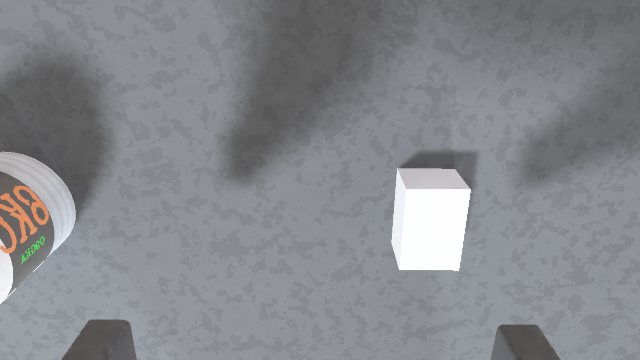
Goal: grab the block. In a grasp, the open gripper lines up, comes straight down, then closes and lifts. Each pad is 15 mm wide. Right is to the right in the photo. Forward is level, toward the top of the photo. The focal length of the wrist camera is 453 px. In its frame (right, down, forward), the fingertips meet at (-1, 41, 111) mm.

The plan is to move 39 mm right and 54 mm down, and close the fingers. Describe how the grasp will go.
It's held firmly, and lifts cleanly.
